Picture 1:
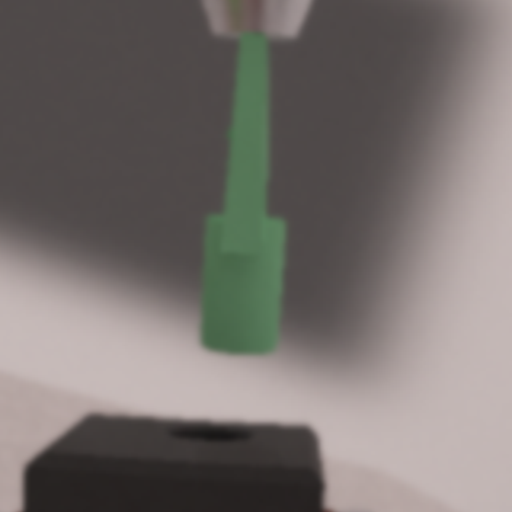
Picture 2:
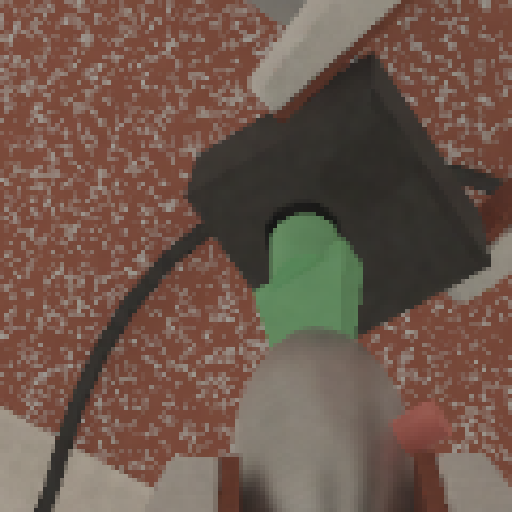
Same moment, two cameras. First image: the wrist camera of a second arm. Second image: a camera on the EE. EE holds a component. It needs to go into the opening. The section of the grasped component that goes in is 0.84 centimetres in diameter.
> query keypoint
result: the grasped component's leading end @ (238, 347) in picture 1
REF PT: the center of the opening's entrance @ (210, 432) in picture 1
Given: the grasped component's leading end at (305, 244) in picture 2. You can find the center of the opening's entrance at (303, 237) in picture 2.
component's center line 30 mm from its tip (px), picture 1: (253, 67)
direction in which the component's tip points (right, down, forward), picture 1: [-0.05, 1.00, 0.03]
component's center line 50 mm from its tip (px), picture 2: (322, 447)
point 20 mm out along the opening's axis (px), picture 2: (295, 310)
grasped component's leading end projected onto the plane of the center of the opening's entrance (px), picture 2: (308, 211)
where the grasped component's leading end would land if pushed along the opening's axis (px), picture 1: (233, 438)

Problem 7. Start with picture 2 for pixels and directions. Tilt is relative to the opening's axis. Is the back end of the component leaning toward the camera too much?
Yes

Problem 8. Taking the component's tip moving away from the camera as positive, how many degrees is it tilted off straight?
4.9°

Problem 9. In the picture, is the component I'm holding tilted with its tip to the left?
Yes

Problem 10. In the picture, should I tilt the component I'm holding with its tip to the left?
No

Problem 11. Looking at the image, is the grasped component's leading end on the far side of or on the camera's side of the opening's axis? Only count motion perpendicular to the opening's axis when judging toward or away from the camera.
camera's side

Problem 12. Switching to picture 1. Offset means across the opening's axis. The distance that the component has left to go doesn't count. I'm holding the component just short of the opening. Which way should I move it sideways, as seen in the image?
Left.

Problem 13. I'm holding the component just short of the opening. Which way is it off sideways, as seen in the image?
Right.
